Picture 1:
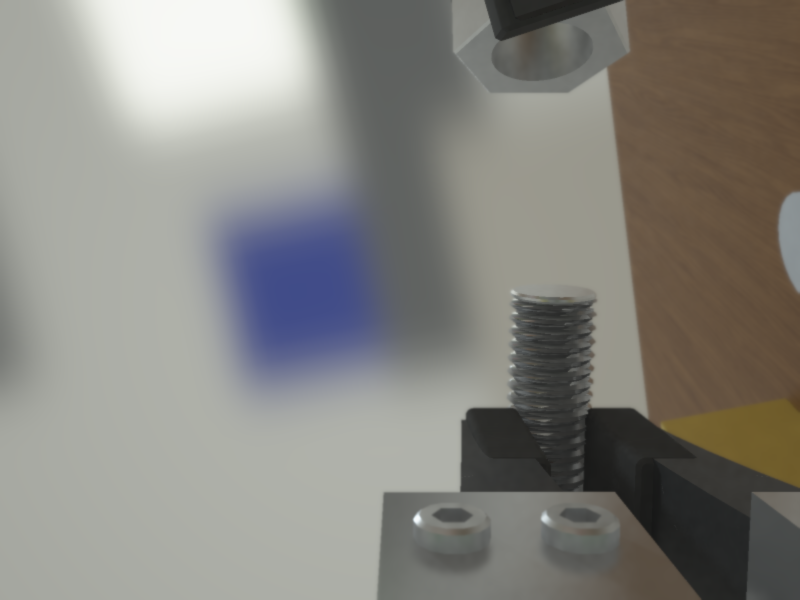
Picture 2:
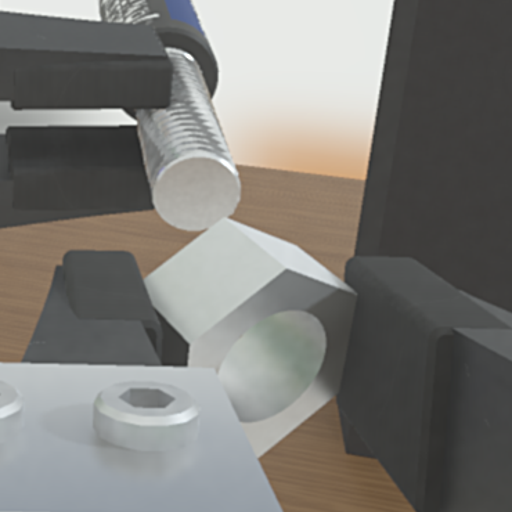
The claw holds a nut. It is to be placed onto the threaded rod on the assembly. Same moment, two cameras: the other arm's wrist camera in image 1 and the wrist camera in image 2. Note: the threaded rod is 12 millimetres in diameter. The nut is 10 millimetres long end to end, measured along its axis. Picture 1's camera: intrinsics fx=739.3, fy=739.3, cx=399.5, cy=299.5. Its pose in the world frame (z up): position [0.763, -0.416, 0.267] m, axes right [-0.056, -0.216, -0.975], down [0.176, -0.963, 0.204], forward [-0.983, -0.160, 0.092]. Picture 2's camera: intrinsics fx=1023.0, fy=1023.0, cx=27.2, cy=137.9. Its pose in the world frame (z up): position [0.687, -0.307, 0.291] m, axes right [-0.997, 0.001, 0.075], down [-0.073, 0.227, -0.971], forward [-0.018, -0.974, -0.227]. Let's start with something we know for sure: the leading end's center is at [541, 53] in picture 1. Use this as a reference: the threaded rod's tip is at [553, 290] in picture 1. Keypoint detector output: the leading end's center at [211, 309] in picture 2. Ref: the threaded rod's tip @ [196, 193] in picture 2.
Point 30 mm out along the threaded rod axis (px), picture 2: [235, 332]
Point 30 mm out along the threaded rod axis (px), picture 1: [561, 61]

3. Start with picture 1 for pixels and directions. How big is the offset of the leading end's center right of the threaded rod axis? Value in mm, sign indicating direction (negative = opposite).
-3

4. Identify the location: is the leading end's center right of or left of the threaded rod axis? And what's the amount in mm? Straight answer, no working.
Left, 3 mm
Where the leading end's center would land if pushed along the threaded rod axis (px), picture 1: [533, 293]
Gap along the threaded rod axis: 31 mm

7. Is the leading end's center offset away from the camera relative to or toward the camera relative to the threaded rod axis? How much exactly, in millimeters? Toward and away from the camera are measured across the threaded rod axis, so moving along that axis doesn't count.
Toward, 3 mm

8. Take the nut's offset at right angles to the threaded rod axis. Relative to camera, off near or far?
Near

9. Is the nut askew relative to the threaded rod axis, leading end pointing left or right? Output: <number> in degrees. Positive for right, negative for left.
5

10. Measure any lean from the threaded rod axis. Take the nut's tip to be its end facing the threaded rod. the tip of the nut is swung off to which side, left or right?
right

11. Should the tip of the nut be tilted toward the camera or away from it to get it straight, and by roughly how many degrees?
Away from the camera, 25°

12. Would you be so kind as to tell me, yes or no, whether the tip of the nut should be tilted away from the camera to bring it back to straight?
Yes
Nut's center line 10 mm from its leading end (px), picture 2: [270, 366]
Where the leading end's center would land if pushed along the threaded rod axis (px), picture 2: [176, 172]
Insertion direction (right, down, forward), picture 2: [0.02, -0.43, 0.90]
